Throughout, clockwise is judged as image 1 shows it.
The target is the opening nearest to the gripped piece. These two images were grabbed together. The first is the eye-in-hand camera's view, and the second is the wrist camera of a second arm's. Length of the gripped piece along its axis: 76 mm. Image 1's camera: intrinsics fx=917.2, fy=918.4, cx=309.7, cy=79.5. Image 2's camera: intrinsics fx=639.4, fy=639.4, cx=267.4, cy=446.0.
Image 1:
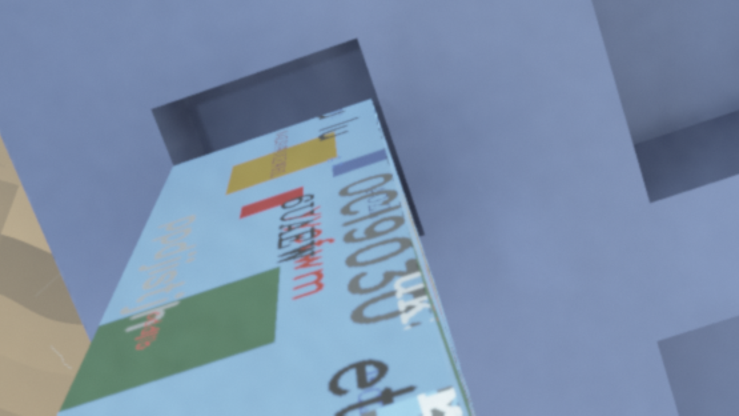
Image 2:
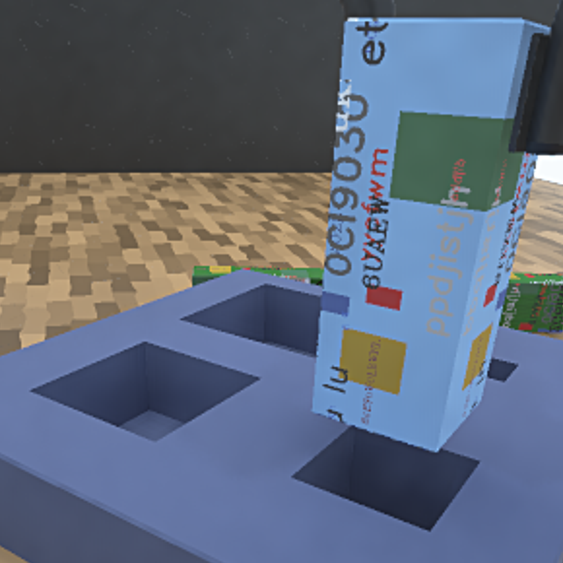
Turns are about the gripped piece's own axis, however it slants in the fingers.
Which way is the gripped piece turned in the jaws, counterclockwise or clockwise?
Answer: counterclockwise
